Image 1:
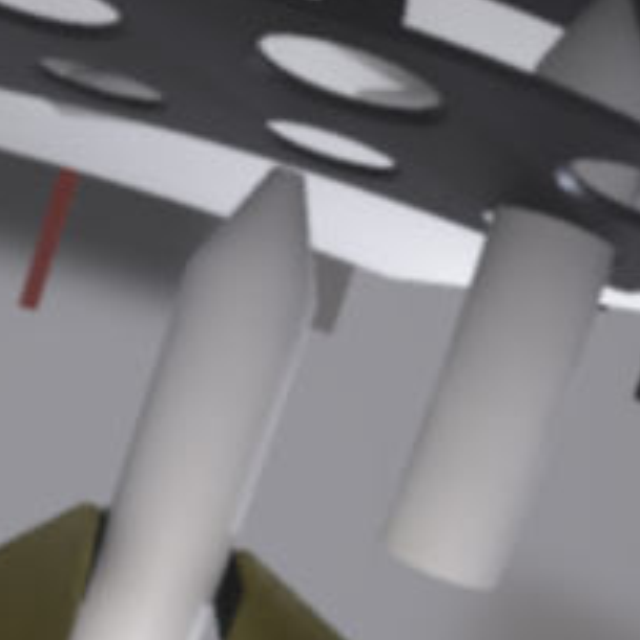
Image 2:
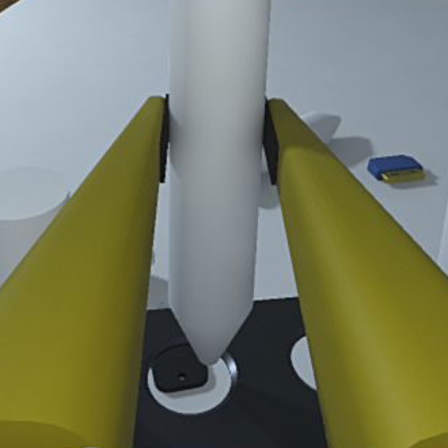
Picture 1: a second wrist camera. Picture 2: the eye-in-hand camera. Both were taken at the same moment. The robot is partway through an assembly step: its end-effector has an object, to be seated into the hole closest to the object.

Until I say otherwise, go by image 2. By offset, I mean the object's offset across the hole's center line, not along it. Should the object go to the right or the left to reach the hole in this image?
The left

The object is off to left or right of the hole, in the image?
Right
